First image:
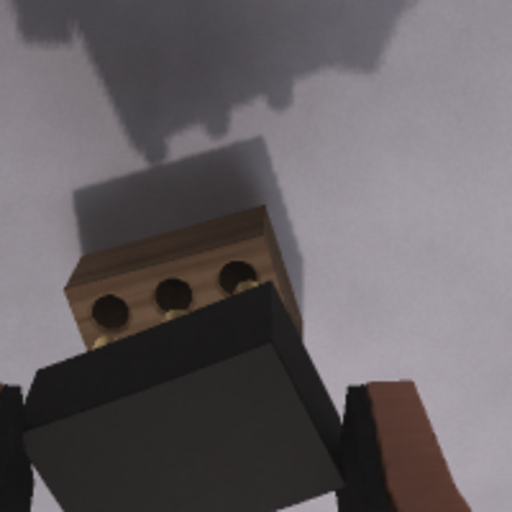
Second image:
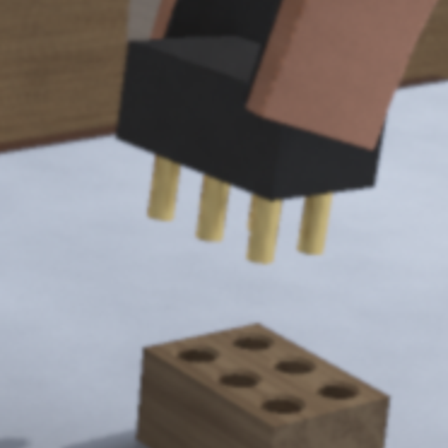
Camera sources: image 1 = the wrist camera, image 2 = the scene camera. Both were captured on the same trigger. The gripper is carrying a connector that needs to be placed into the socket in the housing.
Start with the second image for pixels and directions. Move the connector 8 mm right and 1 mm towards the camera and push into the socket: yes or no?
No. Swing the connector's tail end 2.9° left and 2.6° towards the camera, pivoting on its leading end. Roll it 7.1° clockwise, as seen from its tail end. Then make that move, and guide it straight in.

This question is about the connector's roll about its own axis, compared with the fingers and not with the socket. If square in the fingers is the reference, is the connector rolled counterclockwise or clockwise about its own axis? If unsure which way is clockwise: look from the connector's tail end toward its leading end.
Counterclockwise
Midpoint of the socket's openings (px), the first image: [183, 326]
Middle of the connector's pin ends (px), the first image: [194, 353]
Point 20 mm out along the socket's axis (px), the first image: [171, 377]
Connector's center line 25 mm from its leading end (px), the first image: [182, 443]
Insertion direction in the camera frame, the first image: [0.10, -0.16, 0.98]
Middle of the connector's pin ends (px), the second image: [234, 234]
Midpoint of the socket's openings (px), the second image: [265, 371]
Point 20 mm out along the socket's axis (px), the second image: [276, 263]
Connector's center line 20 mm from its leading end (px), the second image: [251, 121]
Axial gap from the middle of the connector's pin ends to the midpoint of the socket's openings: 24 mm
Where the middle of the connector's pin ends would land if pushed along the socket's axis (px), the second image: [222, 364]
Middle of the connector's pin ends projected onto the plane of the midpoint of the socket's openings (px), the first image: [206, 294]
